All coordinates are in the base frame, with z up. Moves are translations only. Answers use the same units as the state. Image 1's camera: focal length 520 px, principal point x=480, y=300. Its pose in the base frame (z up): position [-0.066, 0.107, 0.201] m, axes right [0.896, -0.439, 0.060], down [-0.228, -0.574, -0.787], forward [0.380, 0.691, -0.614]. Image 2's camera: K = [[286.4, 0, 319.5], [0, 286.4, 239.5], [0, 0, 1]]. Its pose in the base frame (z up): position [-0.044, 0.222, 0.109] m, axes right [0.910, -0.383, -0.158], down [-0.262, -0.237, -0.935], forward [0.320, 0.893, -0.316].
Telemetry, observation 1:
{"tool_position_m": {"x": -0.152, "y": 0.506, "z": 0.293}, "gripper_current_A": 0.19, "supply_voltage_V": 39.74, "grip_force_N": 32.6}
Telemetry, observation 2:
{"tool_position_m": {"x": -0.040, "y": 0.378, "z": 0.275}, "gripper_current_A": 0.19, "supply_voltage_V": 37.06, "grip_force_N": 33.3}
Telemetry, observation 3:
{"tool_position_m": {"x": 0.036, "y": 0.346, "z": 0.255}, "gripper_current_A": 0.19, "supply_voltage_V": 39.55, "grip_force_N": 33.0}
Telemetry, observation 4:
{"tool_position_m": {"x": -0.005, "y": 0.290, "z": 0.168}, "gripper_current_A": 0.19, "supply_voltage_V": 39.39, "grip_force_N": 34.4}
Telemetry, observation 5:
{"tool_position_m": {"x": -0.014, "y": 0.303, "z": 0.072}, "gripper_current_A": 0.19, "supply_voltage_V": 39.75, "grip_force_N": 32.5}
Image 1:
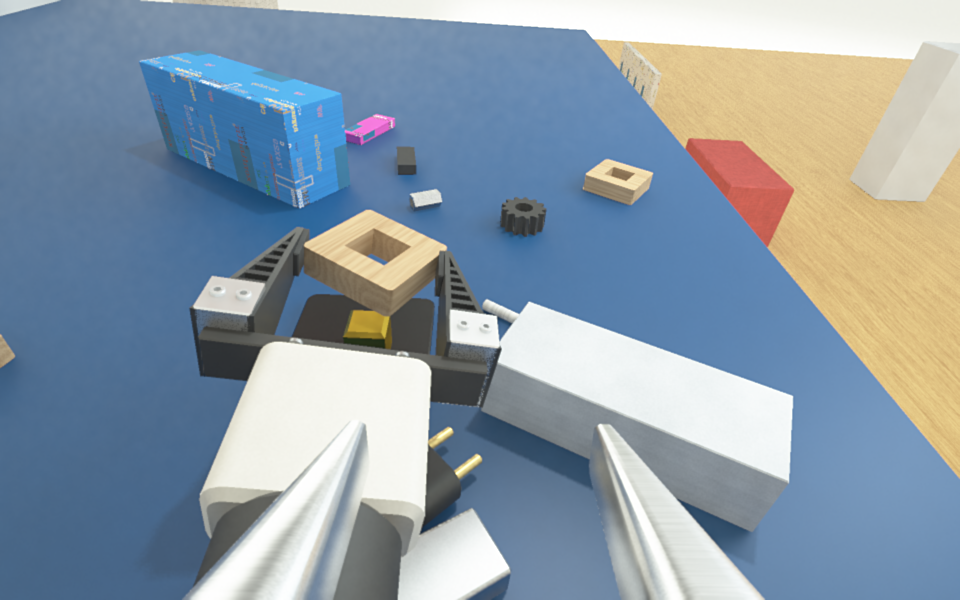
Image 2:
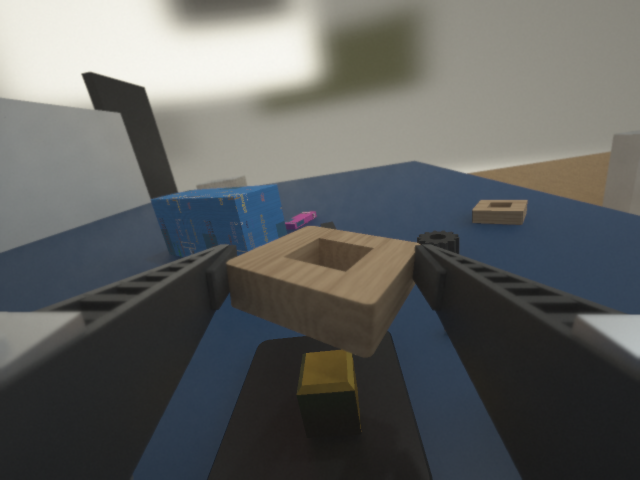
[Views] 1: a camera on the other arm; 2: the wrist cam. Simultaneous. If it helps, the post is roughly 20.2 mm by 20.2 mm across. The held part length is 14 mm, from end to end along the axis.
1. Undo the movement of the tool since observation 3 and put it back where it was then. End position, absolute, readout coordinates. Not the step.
{"x": 0.036, "y": 0.346, "z": 0.255}
